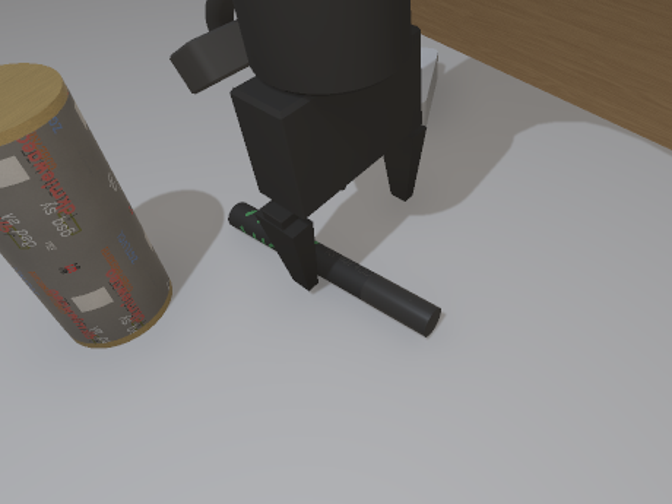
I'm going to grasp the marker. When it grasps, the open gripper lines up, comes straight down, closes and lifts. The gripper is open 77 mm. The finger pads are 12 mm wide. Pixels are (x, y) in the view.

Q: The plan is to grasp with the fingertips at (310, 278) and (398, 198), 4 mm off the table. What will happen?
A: It's held firmly, and lifts cleanly.
